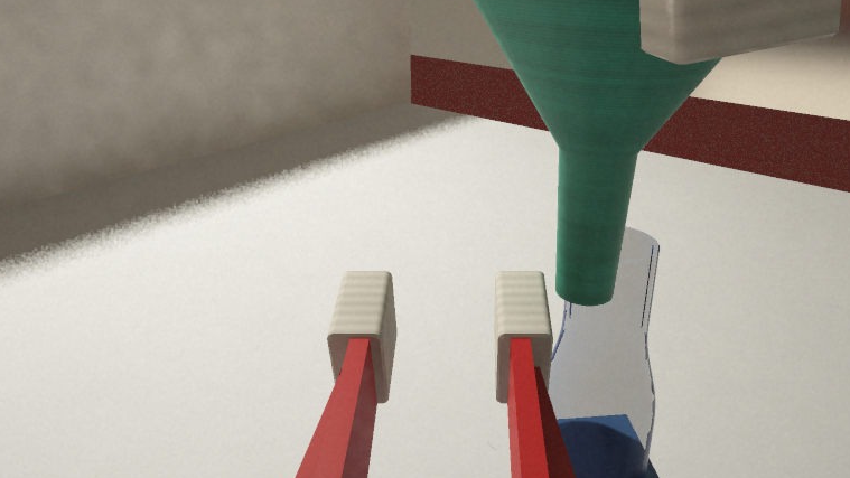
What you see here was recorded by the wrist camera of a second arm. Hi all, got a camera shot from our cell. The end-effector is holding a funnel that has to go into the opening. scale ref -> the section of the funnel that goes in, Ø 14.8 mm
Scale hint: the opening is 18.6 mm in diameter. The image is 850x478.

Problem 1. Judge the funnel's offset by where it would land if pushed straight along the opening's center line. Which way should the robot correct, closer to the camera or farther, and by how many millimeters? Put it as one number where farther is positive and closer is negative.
+28 mm
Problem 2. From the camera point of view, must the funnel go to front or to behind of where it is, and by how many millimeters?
To behind, 28 mm
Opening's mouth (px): x=614, y=242
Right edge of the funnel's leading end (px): x=613, y=294
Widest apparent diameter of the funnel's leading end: 58 px
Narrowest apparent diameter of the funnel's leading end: 28 px
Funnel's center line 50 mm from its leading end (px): x=608, y=45
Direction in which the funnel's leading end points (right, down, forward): [-0.02, 0.93, 0.37]
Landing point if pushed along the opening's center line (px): x=583, y=295
